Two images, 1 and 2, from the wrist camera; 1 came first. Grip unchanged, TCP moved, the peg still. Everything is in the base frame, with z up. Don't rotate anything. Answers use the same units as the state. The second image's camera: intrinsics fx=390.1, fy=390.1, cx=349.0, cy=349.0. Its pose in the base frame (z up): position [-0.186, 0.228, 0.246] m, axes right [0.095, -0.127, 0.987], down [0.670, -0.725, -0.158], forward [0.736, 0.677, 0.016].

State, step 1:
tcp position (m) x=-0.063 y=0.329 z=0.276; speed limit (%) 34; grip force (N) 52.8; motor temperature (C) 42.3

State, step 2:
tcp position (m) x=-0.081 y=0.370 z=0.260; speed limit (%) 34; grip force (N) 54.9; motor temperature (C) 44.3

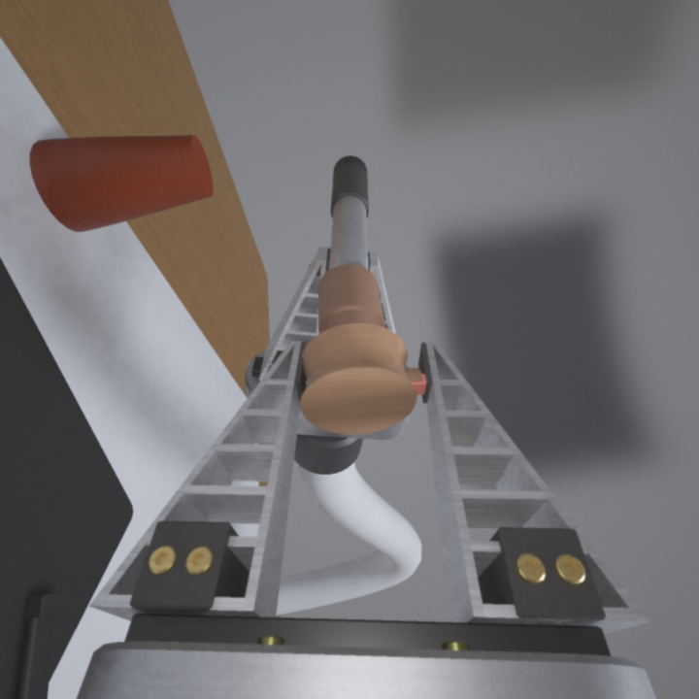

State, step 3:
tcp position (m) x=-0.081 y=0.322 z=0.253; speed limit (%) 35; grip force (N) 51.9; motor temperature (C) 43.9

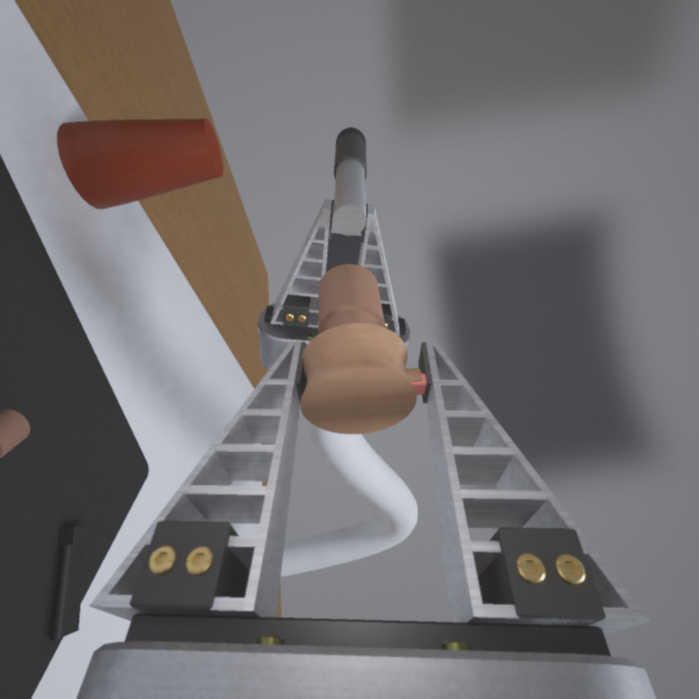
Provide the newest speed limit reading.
35%
